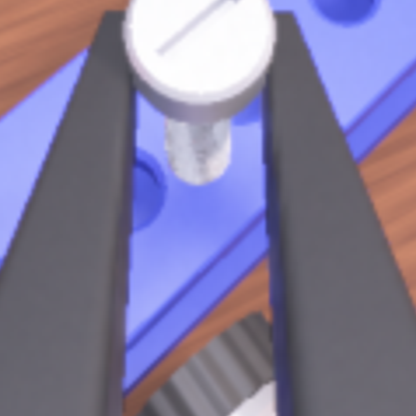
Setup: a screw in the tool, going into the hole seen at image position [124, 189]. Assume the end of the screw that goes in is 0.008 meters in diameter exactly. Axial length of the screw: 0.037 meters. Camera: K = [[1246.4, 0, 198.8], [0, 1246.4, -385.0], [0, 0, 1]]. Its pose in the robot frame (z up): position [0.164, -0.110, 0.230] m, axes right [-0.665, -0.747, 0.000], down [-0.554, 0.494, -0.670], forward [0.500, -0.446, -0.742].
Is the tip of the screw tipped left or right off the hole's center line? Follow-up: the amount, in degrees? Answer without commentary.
0°
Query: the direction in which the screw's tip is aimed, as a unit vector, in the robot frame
[0.00, 0.00, -1.00]
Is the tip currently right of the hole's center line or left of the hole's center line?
Right
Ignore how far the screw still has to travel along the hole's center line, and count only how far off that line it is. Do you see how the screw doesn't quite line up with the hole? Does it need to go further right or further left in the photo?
It needs to go further left.
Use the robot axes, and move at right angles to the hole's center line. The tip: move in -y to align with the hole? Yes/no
No
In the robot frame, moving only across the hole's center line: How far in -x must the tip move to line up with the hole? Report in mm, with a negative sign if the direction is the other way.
-6
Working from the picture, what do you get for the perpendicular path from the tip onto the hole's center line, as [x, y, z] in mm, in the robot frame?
[6.2, 7.2, 0.0]
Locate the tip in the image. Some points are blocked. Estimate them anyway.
(197,153)
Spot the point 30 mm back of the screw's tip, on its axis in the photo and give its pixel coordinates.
(199,52)
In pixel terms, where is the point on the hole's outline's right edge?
(159,185)
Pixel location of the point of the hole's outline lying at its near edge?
(126,225)
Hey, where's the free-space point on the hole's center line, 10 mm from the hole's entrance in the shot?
(120,162)
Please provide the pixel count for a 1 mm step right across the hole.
7.7
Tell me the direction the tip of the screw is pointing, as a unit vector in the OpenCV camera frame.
[-0.01, 0.67, 0.74]
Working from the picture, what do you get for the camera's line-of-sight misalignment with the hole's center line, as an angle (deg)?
18°
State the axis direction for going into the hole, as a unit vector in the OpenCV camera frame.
[0.00, 0.67, 0.74]
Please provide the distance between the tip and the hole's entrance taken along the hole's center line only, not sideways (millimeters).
13 mm
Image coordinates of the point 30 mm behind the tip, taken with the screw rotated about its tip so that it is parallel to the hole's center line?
(197,52)
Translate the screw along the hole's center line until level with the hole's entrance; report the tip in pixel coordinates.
(197,187)
